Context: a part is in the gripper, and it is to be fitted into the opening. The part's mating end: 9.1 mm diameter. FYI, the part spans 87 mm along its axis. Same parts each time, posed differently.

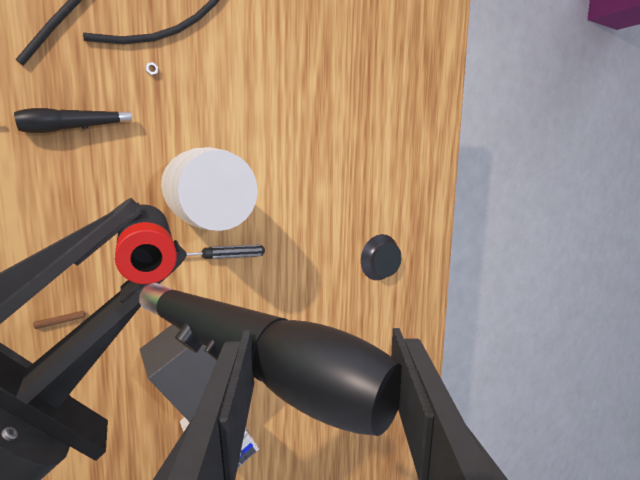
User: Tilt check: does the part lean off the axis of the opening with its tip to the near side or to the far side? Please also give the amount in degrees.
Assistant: Far side, 2°

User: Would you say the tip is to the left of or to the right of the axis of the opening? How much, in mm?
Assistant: Right, 0.5 mm

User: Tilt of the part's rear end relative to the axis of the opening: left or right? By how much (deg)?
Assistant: Right, 30°

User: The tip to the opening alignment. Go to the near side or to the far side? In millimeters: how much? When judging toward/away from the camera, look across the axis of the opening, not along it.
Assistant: Near side, 9.6 mm
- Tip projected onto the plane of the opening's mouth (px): x=150, y=283
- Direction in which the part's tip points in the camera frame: [-0.80, -0.17, 0.57]
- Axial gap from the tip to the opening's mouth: 11.2 mm

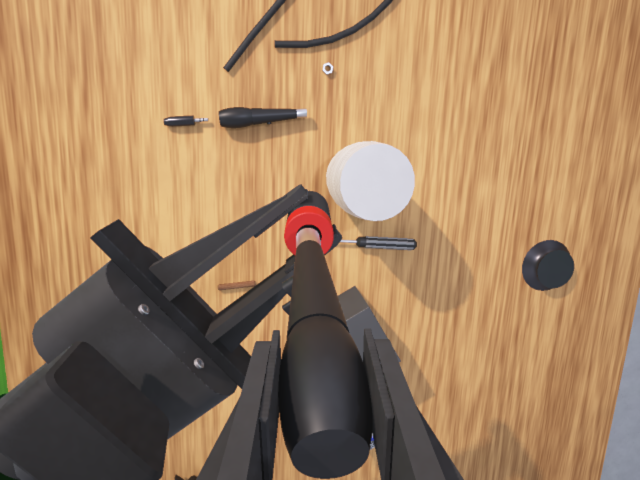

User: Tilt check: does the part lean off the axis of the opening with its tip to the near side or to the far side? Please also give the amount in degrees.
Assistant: Near side, 11°

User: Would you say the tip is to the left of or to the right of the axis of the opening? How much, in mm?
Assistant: Left, 0.4 mm

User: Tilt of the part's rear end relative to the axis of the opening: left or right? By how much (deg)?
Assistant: Right, 3°

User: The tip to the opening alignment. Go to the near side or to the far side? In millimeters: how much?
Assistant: Far side, 2.3 mm
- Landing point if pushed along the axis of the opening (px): x=307, y=231
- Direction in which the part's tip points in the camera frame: [-0.08, -0.48, 0.87]
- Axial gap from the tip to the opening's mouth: 9.2 mm

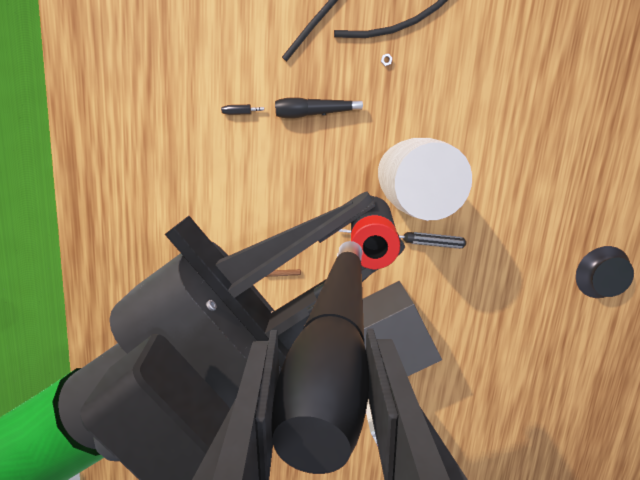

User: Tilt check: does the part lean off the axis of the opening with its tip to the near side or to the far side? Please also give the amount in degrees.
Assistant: Near side, 3°

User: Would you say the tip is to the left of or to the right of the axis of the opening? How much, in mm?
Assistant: Left, 9.7 mm

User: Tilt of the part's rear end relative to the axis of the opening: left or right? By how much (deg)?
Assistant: Left, 5°

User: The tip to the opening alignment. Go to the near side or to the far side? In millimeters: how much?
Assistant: Far side, 2.6 mm
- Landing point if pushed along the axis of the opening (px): x=350, y=242
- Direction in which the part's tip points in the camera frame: [0.15, -0.40, 0.91]
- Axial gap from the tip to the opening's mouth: 9.8 mm

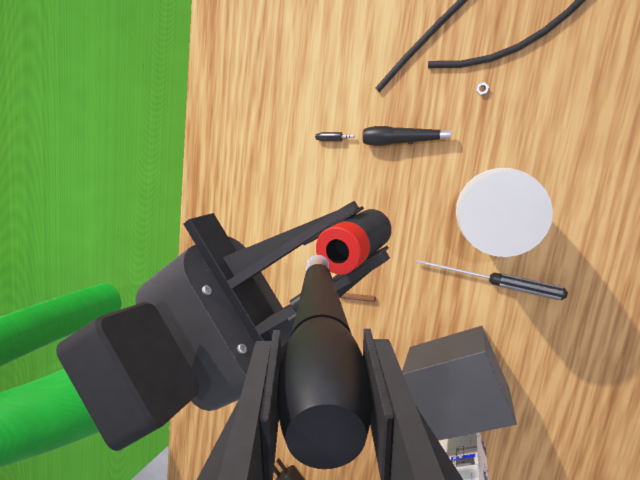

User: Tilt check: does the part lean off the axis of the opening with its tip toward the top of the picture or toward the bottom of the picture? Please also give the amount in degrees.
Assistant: Up, 3°

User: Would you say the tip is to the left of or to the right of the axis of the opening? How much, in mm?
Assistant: Left, 3.7 mm

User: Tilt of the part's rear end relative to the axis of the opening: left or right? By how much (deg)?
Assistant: Right, 27°

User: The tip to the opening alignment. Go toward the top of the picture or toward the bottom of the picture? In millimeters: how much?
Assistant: Up, 3.3 mm
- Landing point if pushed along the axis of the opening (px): x=328, y=258
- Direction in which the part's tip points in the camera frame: [-0.02, -0.31, 0.95]
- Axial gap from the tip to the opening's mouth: 10.7 mm

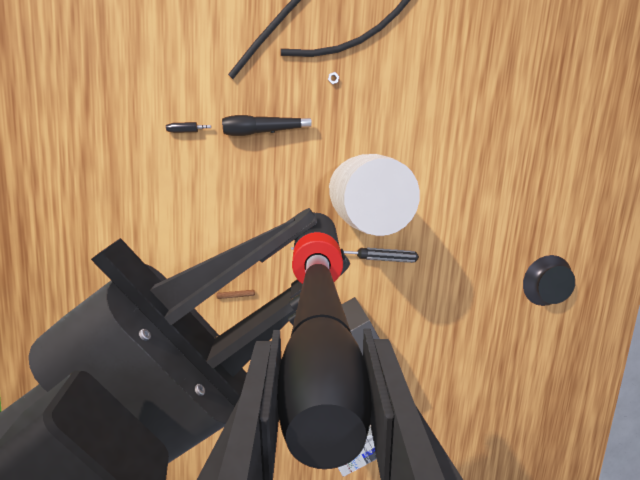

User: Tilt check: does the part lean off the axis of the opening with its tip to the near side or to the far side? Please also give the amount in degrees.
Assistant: 0°

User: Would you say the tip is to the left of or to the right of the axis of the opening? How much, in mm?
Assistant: 0.0 mm

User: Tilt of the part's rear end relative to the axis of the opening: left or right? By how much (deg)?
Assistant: 0°

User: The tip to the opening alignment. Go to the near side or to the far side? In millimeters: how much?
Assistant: 0.0 mm
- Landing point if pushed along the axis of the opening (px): x=317, y=265
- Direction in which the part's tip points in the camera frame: [-0.02, -0.31, 0.95]
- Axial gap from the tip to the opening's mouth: 0.2 mm

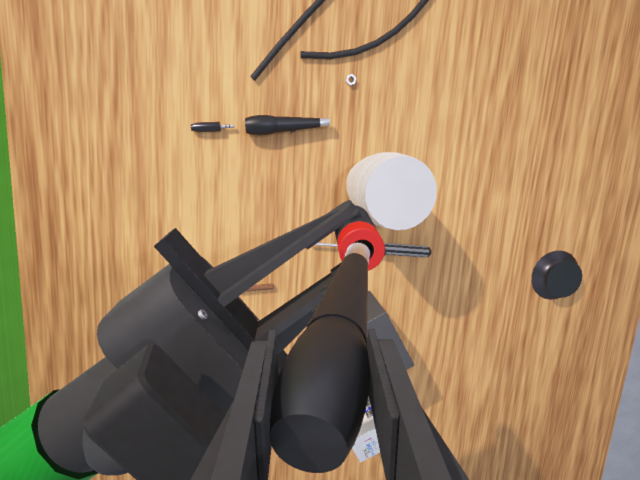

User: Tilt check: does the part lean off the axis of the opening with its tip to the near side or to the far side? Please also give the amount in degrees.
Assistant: Near side, 1°

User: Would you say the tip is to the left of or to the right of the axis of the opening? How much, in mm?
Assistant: Left, 1.8 mm

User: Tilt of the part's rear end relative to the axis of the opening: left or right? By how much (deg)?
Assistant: Left, 14°

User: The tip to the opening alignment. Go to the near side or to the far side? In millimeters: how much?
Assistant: Far side, 6.9 mm
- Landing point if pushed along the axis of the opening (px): x=353, y=237
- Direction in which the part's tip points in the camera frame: [0.19, -0.39, 0.90]
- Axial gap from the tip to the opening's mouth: 19.2 mm

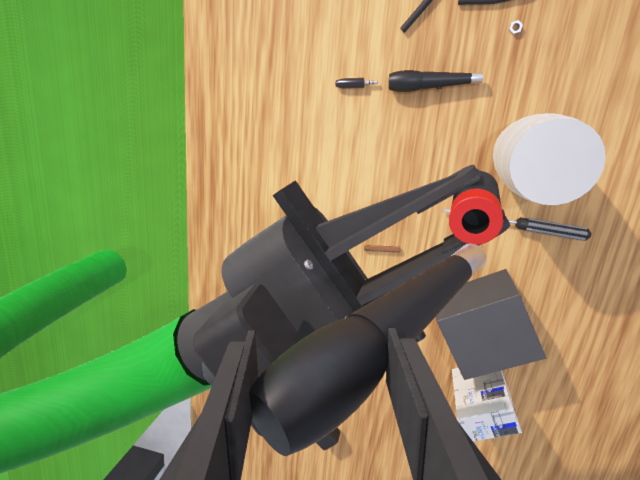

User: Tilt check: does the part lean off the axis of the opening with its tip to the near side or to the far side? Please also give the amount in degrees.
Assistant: Near side, 4°

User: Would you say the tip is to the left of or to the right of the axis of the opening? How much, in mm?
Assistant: Left, 0.1 mm

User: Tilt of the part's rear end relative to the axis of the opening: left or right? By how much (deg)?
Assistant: Left, 27°

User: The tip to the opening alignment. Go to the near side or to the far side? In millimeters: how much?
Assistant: Near side, 2.2 mm
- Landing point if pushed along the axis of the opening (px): x=474, y=226
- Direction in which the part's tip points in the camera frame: [0.72, -0.38, 0.58]
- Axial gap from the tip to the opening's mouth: 27.7 mm

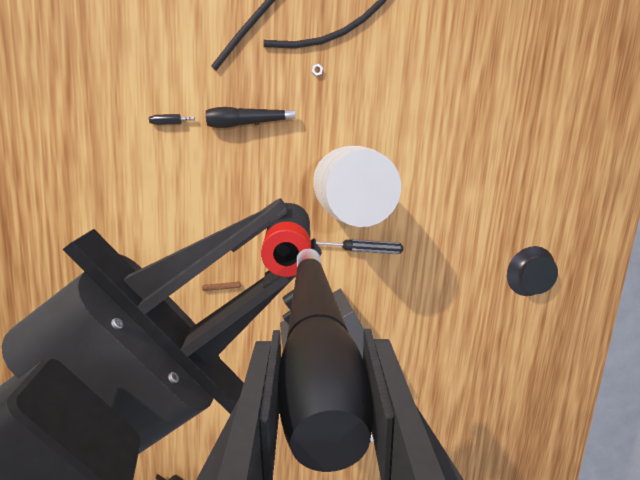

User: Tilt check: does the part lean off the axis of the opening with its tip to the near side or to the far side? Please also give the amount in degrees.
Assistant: Near side, 1°

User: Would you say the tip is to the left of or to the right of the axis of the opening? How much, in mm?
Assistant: Right, 8.7 mm

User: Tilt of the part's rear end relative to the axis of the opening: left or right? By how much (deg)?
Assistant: Right, 2°

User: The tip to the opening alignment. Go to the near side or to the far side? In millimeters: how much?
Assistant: 0.0 mm
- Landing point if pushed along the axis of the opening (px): x=308, y=255
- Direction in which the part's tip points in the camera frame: [-0.07, -0.35, 0.93]
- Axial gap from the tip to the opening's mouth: 4.4 mm
